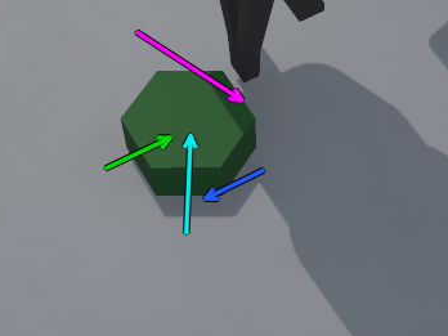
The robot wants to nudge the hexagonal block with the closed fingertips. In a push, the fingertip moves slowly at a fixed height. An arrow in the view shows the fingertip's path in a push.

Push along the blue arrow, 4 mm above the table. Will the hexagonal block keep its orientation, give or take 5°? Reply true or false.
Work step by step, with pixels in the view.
The push goes from [262, 170] to [205, 198].
In the view, it goes mostly left.
The center of mass is at [189, 133]. Projected to the push's height, it's at [190, 143].
The push's line passes below the center of mass.
Pushing left, below the center of mass, turns it clockwise.
Answer: false
